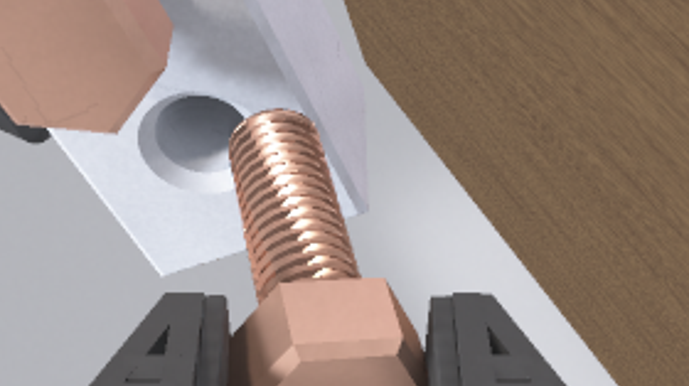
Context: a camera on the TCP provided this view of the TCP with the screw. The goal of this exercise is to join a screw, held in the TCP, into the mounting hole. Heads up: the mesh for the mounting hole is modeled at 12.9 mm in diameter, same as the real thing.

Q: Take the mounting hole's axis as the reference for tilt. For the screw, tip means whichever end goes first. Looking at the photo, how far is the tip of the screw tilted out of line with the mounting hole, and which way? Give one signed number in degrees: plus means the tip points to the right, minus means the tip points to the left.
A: -11°
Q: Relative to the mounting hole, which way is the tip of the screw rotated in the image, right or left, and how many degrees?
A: Left, 11 degrees
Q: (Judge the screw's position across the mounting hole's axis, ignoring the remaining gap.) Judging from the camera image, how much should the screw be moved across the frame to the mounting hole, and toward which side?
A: 9.1 mm toward the left
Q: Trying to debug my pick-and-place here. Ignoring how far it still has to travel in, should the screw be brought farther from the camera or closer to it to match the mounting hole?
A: Farther
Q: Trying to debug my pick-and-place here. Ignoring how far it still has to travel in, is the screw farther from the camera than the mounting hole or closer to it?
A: Closer
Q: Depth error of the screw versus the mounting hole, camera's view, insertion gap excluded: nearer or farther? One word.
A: nearer
